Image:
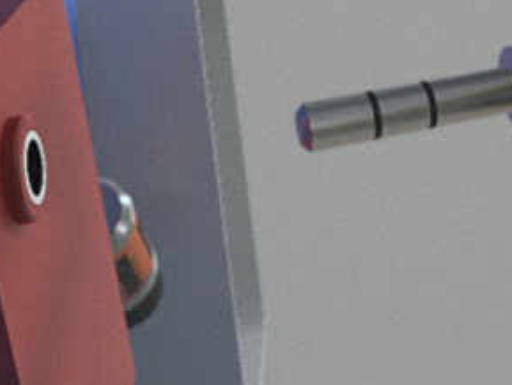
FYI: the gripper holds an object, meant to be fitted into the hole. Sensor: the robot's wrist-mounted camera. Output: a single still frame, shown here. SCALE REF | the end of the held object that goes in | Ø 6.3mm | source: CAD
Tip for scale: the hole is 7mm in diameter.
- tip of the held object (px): [299, 129]
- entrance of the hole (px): [34, 167]
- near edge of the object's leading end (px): [301, 128]
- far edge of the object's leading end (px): [296, 129]
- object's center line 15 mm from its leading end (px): [411, 107]
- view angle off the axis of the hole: 75°
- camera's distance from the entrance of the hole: 12.5 cm
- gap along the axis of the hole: 32 mm
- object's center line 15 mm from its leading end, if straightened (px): [415, 111]
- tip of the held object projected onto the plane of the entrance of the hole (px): [34, 168]
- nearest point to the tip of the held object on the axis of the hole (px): [298, 127]
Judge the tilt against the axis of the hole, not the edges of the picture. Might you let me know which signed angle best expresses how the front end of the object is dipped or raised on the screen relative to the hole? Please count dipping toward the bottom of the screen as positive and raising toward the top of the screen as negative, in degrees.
+2°
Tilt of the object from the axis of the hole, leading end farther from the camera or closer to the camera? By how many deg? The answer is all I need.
10° closer
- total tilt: 10°
